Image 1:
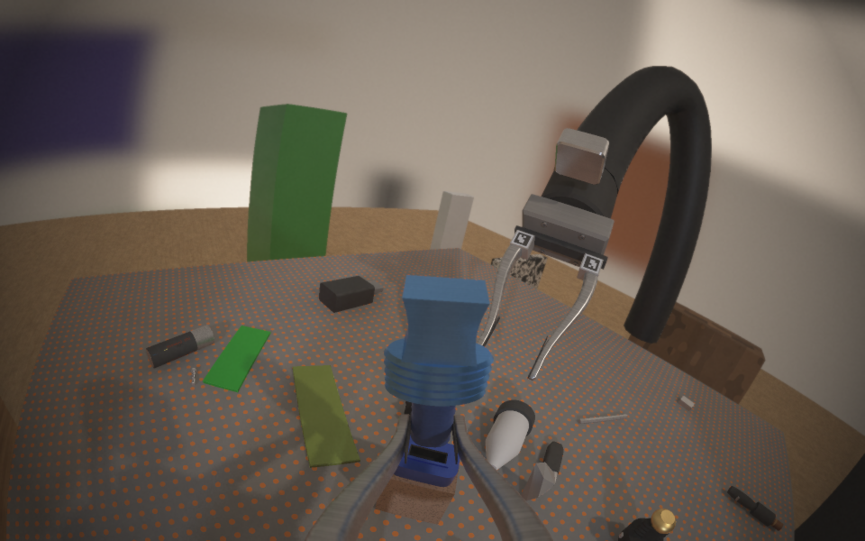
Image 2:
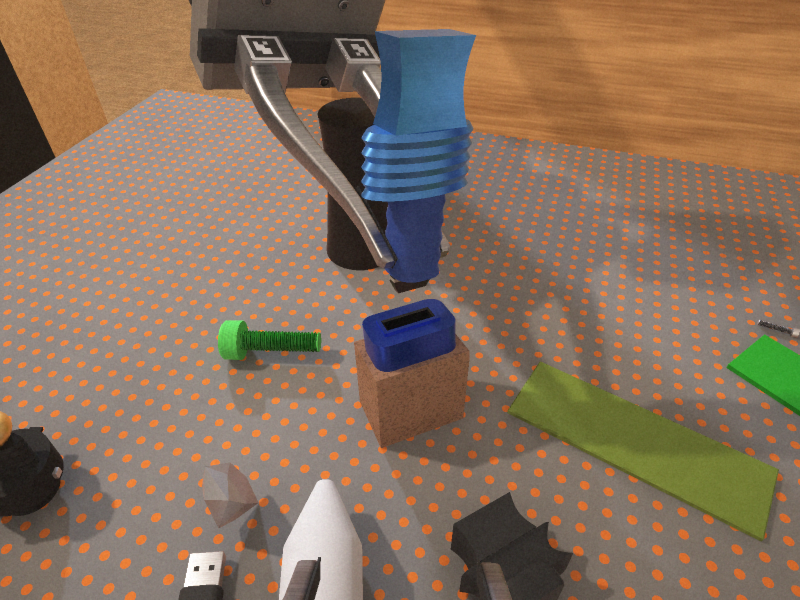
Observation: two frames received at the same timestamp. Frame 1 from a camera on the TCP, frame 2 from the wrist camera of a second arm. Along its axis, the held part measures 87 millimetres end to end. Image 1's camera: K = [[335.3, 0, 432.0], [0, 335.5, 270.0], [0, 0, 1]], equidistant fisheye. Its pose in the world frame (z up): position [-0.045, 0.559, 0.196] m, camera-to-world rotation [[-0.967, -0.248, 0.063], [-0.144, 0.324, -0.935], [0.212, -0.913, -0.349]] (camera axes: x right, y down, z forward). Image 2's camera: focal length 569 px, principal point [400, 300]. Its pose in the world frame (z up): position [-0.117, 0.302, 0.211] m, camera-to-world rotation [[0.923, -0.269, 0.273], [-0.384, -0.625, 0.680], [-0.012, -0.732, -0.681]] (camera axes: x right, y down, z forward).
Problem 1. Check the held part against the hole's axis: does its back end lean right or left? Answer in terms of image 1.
left
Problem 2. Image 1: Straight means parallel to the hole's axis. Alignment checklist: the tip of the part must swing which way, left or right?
left
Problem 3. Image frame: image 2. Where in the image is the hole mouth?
[408, 318]
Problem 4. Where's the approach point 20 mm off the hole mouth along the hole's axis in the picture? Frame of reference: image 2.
[404, 274]
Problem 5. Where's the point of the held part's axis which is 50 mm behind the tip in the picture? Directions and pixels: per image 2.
[418, 156]
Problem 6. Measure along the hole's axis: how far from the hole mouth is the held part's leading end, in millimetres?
13.7 mm
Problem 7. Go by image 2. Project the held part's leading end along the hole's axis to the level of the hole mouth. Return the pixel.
[412, 317]
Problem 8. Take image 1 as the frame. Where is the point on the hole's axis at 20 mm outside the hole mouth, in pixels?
[435, 434]
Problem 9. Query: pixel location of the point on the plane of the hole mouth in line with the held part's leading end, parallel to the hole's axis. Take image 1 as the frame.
[424, 452]
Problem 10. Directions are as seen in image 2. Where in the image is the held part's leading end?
[410, 288]
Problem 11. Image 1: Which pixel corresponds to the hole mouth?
[428, 454]
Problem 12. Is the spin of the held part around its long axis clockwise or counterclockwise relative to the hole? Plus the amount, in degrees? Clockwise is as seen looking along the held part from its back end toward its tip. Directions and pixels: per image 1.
counterclockwise, 9 degrees
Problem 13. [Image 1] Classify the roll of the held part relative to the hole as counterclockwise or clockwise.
counterclockwise
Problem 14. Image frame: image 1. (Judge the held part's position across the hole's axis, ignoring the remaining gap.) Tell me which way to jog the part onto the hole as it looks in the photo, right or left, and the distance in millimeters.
Right, 1.9 millimeters
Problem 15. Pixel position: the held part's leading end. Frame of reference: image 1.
[429, 439]
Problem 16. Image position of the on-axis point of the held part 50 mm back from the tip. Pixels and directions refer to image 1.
[437, 370]
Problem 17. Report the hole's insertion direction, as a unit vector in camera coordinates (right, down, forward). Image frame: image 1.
[-0.19, 0.86, 0.48]
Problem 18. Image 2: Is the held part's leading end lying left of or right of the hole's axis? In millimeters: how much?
right, 1.8 mm
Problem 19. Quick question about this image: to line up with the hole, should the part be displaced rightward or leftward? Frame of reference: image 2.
It should be displaced leftward.
